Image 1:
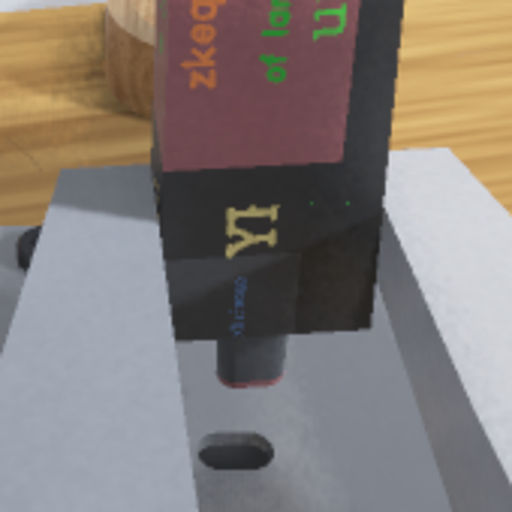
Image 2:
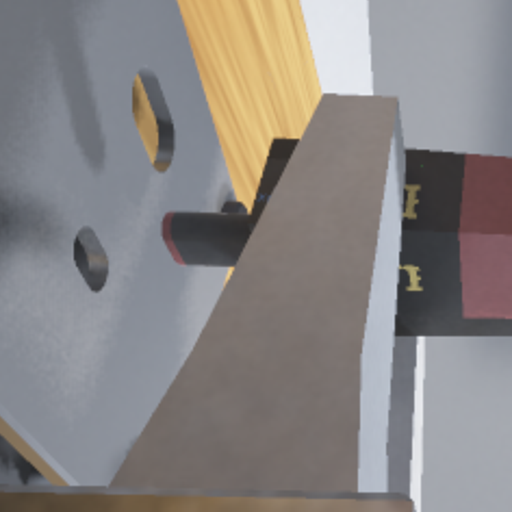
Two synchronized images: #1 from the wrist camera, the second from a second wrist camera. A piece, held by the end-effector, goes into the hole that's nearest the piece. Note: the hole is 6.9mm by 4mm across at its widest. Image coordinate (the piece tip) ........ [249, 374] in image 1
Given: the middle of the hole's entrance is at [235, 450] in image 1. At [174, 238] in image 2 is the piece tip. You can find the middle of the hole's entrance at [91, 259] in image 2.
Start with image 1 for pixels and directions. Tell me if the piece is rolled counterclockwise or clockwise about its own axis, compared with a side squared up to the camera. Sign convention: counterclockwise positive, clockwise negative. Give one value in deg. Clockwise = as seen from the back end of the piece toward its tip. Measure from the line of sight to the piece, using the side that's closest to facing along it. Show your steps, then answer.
Across its tip, its midline runs from [216, 376] to [283, 372]
Square to the camera, that would run from [216, 371] to [283, 377]
So it's rolled about 11° counterclockwise
Answer: 11
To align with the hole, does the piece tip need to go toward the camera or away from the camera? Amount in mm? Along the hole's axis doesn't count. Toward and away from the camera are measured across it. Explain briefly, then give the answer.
Image 1: tip at [249, 374], hole at [235, 450]
Image 2: tip at [174, 238], hole at [91, 259]
Let g be the gap along the axis, d the offset away from image 1's camera, and s the offset to the right in image 1
s ≈ 0.2 mm
In image 1 it looks 6.7 mm out along the axis: 0.62 g + 0.78 d = 6.7
In image 2 it looks 6.3 mm out along the axis: 0.9 g + 0.33 d + 0.27 s = 6.3
Solving: g = 5.3 mm, d = 4.3 mm
Answer: toward, 4.3 mm
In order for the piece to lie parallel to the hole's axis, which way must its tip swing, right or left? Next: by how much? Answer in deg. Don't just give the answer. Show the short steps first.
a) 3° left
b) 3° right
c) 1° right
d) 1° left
Tip at [249, 374]
30 mm back along its center line: [268, 89]
If it were straight, that would be at [293, 90]
The difference has a component of 25.4 px left
At about 14.07 px/mm, that's 25.4 / 14.07 = 1.8 mm
Its back end leans asin(1.8 / 30) = 3° that way, so its tip points right
Answer: a
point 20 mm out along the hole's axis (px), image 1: [260, 286]
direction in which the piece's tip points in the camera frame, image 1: [0.01, 0.80, 0.59]
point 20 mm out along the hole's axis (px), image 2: [326, 277]
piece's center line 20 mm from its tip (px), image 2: [393, 246]
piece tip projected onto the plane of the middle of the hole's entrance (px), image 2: [112, 233]
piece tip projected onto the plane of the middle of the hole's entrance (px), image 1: [243, 414]
